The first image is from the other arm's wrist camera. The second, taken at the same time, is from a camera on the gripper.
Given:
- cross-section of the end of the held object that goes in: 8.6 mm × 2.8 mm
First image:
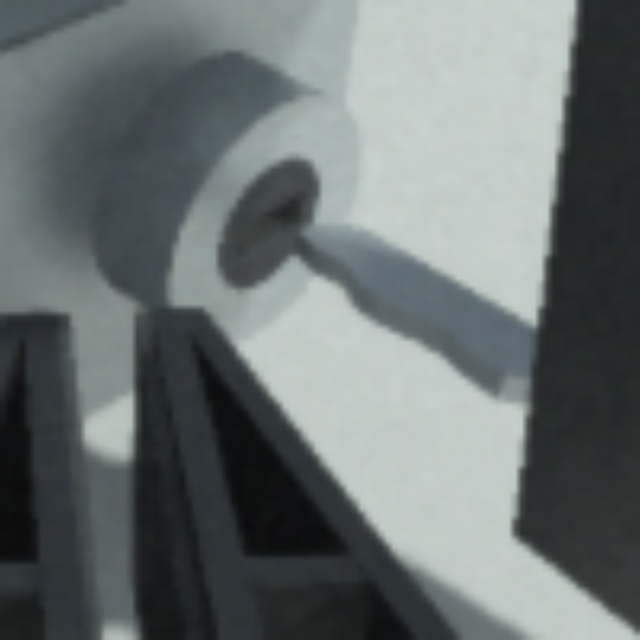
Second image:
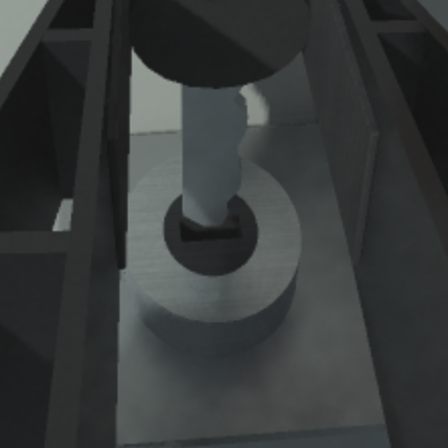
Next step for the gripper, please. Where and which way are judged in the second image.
Twist the held object 3.4° counterclockwise, as seen from its tail end. Shift the held object 1 mm farther from the camera. Then push it straight in.
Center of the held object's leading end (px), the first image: (306, 238)
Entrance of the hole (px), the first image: (269, 224)
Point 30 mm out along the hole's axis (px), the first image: (525, 376)
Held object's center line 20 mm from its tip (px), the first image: (477, 339)
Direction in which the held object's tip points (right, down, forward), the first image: [-0.64, -0.43, 0.64]
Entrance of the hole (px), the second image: (210, 229)
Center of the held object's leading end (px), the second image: (211, 217)
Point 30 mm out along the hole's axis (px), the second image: (214, 104)
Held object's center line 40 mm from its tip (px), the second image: (217, 32)
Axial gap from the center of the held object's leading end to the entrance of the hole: 5 mm
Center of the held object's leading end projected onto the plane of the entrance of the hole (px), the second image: (211, 234)
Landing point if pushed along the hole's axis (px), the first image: (270, 217)
